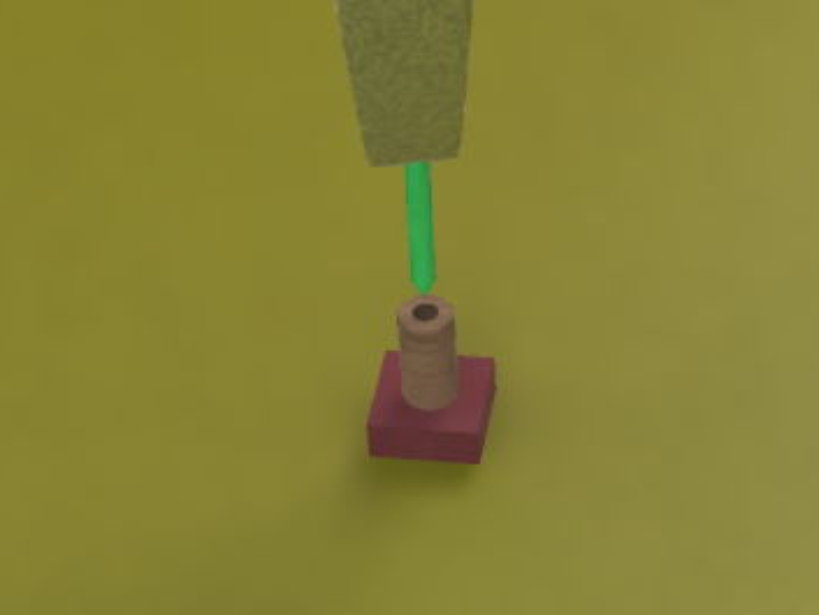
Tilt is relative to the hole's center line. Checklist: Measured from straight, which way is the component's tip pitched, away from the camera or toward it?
The tip is pitched 14° toward the camera.

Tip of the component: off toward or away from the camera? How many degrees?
Toward, 14°

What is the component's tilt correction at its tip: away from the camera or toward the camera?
The tip needs 14° away from the camera.
